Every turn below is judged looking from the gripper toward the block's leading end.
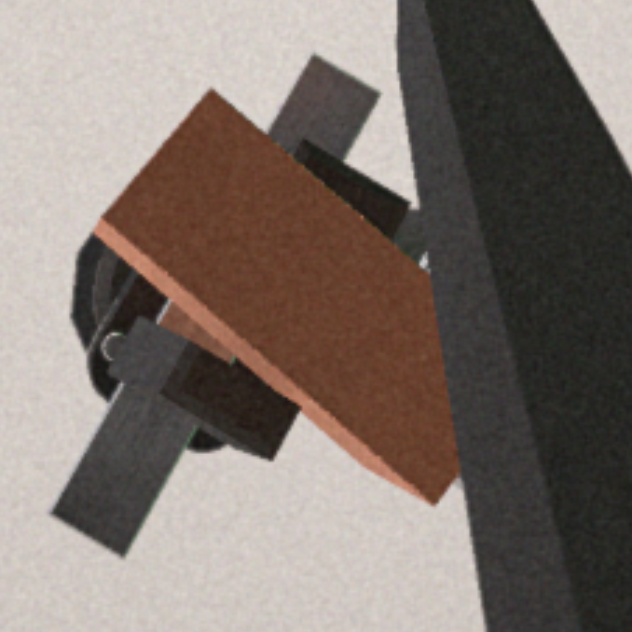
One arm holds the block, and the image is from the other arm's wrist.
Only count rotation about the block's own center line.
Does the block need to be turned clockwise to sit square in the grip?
yes

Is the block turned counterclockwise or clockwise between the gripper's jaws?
counterclockwise
